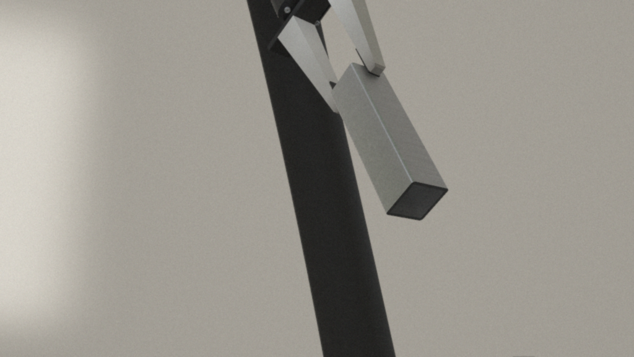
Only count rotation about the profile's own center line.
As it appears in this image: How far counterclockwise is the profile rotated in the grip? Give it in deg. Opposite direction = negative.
5

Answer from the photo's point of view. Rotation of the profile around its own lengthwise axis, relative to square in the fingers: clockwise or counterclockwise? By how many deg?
Counterclockwise, 5°

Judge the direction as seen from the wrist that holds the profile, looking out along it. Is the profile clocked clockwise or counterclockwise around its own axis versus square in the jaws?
Clockwise
